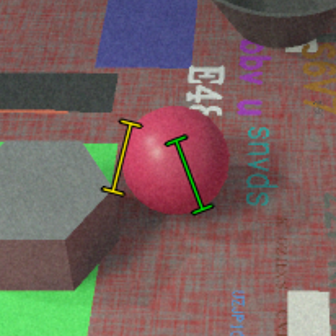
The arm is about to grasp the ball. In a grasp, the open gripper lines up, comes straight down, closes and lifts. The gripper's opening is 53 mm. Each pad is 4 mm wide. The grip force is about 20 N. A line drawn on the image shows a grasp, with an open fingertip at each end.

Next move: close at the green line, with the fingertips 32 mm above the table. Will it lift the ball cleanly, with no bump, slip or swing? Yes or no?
No
